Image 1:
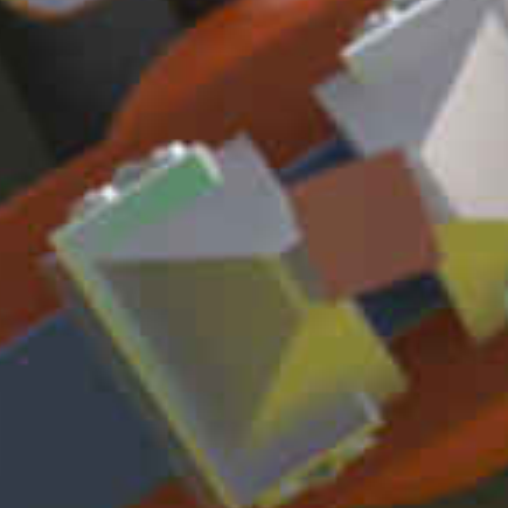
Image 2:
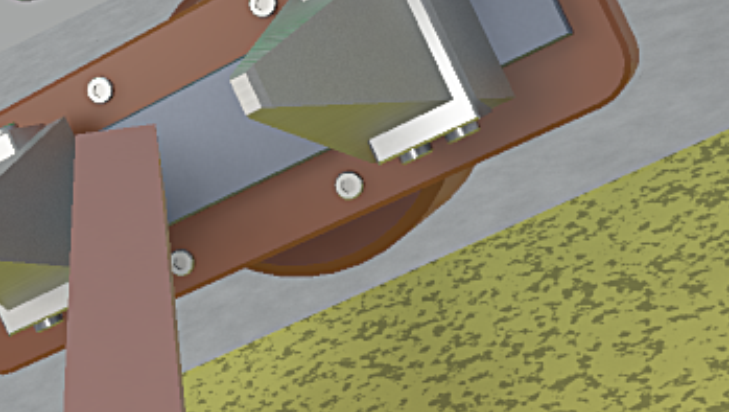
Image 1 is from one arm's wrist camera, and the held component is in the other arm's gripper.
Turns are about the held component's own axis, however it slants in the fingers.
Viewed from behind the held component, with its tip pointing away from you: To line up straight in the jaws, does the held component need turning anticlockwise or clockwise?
Clockwise

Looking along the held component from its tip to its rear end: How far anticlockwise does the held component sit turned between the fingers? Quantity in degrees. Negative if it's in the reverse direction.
-12.3

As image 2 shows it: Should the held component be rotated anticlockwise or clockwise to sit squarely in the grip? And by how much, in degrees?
Clockwise, 12.3°

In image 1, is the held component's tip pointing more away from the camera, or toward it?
Toward

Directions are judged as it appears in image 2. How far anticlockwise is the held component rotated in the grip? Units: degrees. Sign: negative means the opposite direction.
12.3

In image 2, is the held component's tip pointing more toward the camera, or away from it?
Away
